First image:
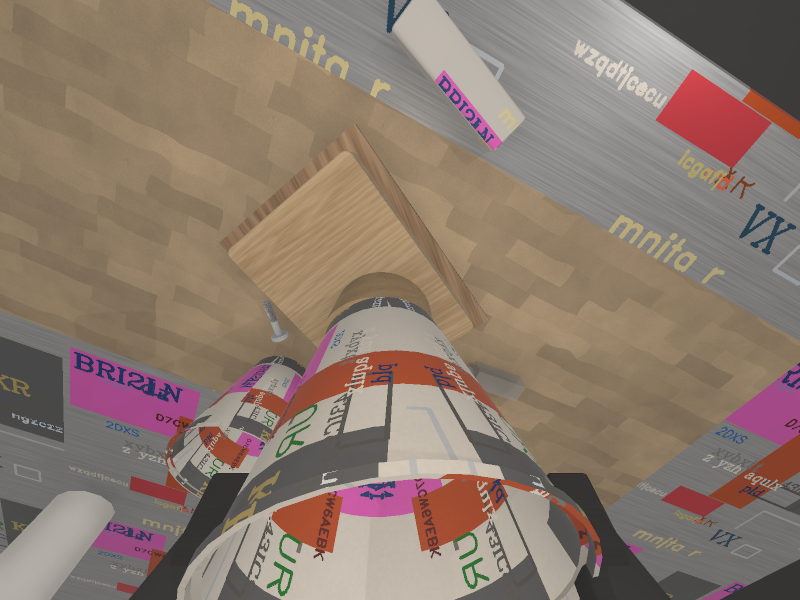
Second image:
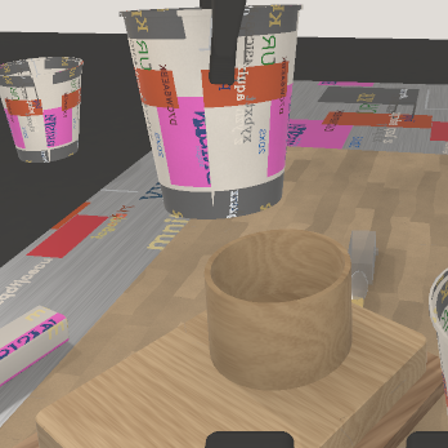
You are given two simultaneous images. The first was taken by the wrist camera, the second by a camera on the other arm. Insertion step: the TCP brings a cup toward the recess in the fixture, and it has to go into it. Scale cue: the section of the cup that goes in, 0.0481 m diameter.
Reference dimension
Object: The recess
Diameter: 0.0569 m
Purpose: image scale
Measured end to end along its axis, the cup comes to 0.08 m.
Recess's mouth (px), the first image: [377, 350]
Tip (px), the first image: [383, 349]
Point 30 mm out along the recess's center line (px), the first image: [370, 388]
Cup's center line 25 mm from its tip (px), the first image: [386, 391]
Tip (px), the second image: [224, 199]
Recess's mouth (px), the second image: [278, 263]
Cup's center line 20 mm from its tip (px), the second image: [221, 152]
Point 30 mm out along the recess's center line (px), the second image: [275, 198]
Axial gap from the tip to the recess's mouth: 29.5 mm
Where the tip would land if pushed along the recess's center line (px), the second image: [228, 263]
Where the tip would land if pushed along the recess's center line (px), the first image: [388, 316]
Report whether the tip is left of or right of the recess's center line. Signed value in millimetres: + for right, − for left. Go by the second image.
-21.1
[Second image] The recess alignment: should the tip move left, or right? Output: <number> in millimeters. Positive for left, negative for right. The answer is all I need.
-21.1
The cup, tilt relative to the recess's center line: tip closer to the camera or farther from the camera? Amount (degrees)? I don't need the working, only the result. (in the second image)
7.1° closer
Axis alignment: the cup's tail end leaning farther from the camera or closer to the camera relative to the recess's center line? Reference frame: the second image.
Farther
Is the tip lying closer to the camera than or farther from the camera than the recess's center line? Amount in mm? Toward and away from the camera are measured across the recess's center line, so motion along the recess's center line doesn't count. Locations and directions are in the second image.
4.2 mm farther
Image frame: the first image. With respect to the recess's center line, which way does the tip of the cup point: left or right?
Left
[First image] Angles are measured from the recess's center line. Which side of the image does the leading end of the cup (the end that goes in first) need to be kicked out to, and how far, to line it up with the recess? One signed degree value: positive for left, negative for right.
-7.1°
